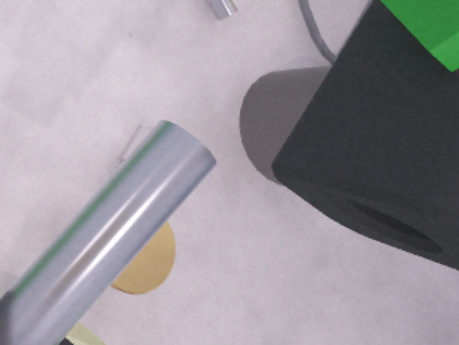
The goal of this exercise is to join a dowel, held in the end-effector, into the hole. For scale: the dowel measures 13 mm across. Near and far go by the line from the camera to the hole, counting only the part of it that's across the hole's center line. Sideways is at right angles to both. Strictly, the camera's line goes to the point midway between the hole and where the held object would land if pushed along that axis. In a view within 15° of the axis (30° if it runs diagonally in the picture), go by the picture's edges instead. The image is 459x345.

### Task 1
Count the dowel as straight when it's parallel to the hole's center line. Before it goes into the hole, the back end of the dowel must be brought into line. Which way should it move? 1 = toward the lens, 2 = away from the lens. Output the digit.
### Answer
2

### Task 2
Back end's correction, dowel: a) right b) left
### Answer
a

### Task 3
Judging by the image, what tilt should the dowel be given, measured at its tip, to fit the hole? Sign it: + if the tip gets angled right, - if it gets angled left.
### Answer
-8°

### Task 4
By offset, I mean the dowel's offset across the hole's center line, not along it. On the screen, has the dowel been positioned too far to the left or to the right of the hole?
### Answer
It has been positioned too far to the left.
